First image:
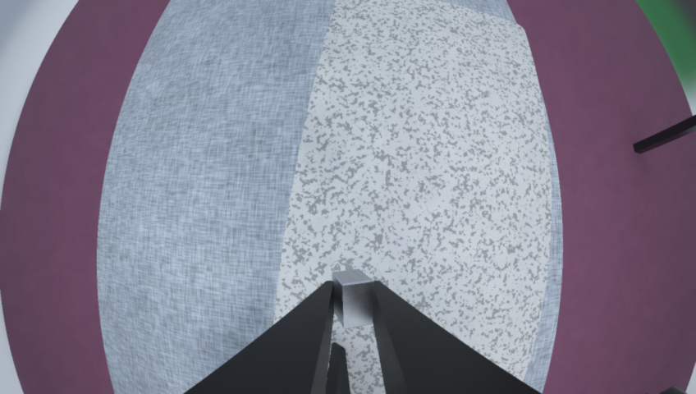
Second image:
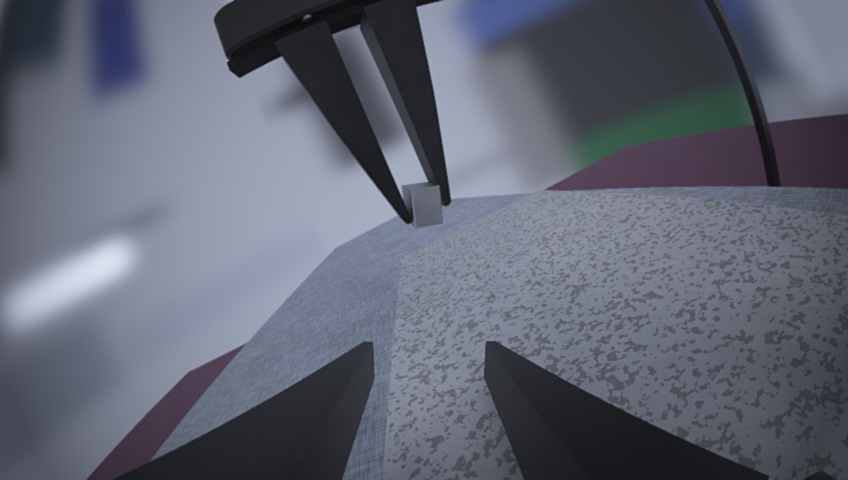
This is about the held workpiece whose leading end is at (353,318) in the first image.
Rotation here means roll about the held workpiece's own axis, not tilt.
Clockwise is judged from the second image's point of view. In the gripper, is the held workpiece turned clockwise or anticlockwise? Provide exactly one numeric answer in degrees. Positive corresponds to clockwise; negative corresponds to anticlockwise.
17
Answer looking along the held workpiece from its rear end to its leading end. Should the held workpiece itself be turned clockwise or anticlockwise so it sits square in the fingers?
Clockwise
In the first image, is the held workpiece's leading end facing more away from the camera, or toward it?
Away
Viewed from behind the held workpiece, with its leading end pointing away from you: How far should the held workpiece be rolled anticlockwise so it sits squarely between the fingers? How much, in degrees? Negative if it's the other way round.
-17
